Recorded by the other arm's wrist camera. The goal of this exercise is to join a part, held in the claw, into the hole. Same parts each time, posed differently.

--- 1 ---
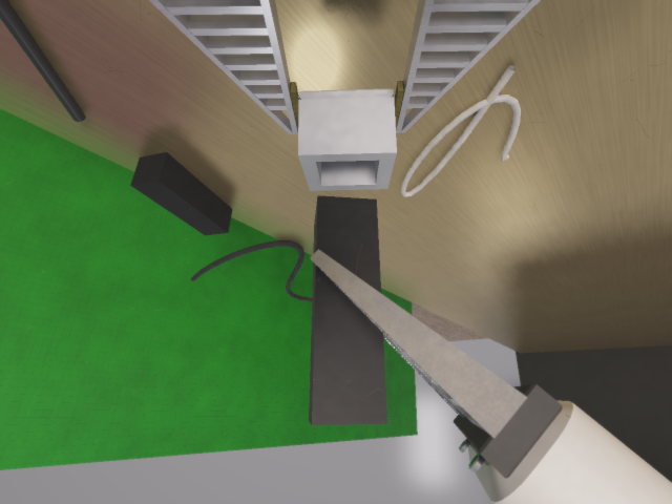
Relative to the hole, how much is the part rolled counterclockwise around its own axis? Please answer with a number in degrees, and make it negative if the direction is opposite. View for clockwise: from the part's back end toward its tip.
-9
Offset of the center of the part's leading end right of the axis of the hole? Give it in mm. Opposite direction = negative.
-2
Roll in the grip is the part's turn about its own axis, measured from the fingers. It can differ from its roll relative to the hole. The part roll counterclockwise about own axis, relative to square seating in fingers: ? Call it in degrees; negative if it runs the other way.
-20

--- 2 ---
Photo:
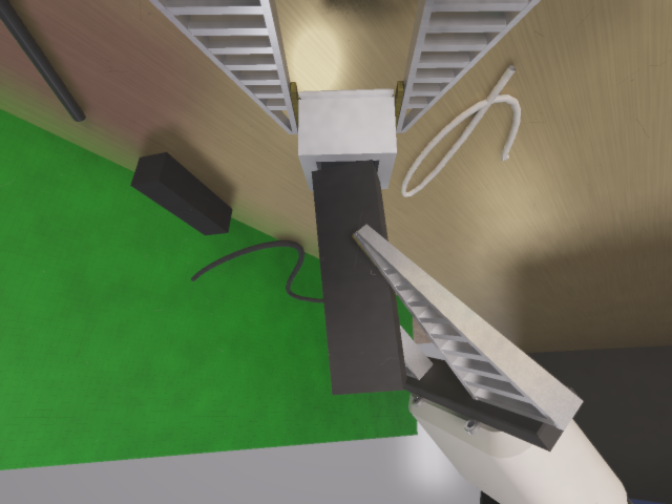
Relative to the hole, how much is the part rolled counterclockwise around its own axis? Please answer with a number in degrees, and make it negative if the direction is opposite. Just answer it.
11
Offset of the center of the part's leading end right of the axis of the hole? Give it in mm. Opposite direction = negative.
0
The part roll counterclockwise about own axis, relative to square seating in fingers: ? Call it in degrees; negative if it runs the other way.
31

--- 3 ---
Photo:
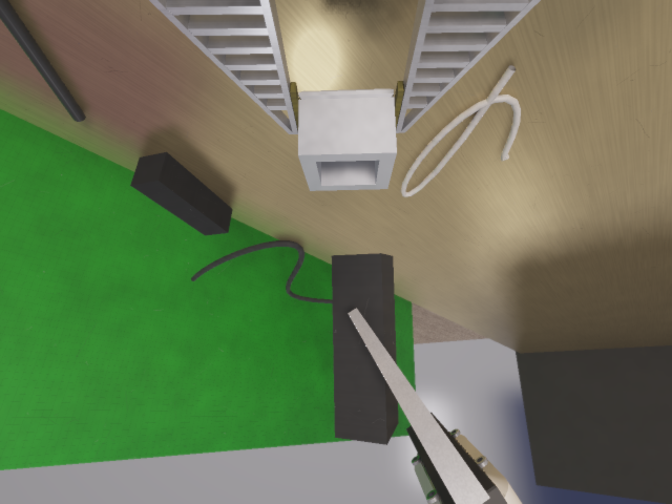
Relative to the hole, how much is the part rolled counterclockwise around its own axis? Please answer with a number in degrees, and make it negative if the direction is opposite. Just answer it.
19
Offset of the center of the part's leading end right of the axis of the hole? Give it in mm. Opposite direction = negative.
5
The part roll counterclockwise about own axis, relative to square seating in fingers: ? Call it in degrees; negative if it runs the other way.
19

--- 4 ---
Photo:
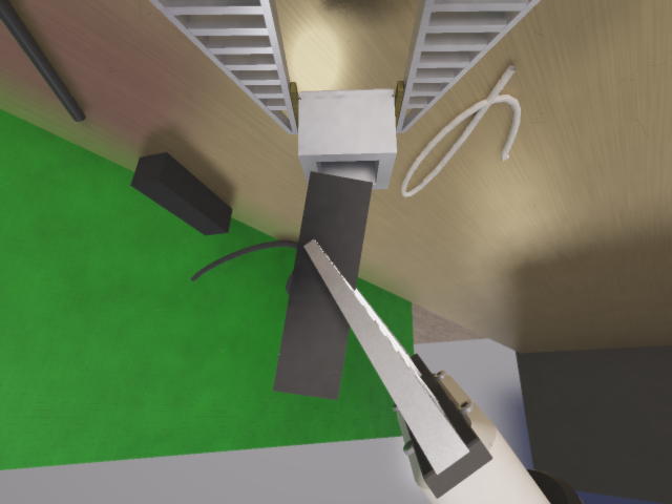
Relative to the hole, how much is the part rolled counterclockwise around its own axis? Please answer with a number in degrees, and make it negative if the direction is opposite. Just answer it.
-5
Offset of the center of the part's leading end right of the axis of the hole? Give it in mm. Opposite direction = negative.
-3
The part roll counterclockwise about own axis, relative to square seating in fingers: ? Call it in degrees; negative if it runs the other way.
-5

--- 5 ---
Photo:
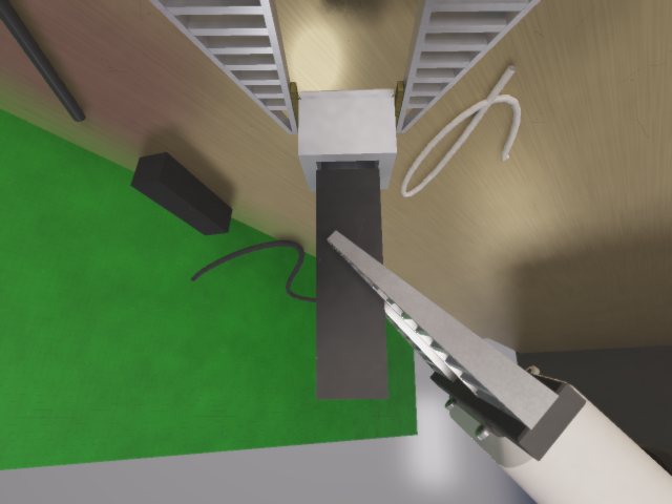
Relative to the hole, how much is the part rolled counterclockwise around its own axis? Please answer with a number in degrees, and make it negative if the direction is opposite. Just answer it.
0
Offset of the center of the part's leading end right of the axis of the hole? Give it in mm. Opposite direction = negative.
0
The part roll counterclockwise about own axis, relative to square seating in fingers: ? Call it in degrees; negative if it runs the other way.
0

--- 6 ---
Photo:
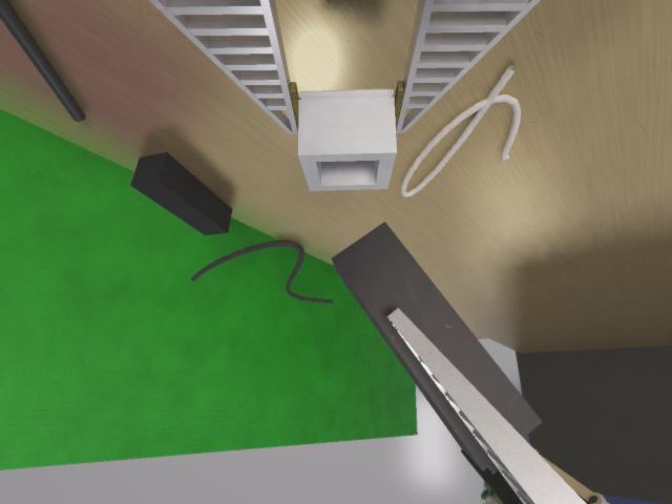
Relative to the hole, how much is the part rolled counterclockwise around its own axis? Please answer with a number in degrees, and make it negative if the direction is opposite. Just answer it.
0
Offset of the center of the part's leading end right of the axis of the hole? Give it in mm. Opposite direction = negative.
3
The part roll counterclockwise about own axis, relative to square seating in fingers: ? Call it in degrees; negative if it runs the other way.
-1

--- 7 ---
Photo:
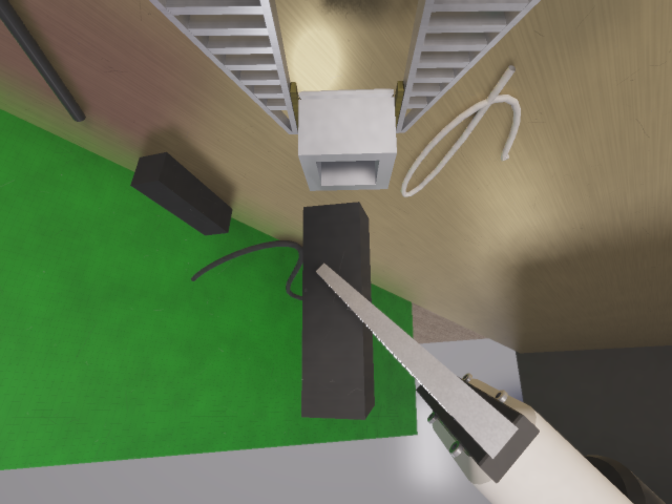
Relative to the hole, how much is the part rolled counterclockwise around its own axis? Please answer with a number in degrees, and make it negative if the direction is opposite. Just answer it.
12
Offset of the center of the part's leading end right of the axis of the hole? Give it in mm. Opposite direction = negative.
-4
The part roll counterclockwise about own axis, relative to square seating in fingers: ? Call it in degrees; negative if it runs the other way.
12

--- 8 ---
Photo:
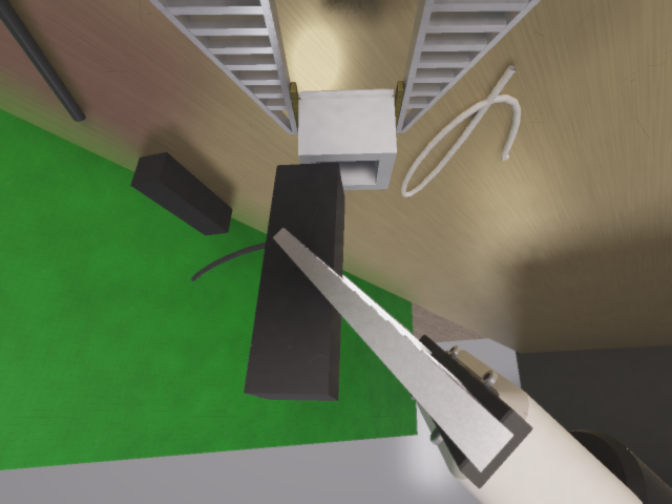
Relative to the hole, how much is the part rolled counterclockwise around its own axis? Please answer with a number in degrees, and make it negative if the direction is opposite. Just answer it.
5
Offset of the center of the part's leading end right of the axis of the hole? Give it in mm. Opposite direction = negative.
-13
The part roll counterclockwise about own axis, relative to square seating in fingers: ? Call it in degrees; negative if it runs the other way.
6
